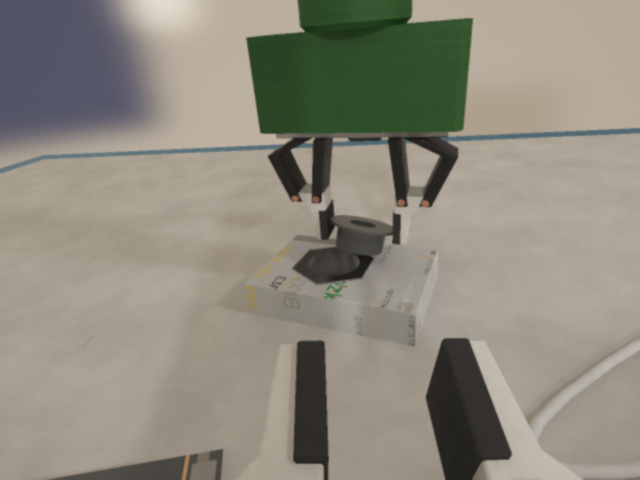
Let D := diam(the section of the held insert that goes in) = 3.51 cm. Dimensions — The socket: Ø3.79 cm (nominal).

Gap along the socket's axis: 8.7 mm
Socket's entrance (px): [333, 262]
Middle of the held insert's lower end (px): [358, 247]
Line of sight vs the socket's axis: 62°

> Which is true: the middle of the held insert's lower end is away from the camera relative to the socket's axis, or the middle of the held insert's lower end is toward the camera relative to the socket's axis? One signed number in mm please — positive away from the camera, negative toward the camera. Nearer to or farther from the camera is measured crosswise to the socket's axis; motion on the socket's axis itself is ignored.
5.8

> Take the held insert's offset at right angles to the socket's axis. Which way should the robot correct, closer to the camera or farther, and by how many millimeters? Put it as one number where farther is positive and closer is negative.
-5.8 mm

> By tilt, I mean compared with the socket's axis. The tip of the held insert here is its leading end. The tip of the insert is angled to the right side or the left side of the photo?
It is angled to the left side.
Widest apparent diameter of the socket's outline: 52 px
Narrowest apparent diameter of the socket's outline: 24 px
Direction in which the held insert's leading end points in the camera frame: [-0.16, 0.95, 0.27]
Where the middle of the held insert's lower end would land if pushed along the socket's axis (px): [359, 257]

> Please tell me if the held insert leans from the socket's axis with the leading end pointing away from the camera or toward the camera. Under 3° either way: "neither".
Toward

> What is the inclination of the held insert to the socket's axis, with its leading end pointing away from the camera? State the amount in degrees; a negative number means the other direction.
-10
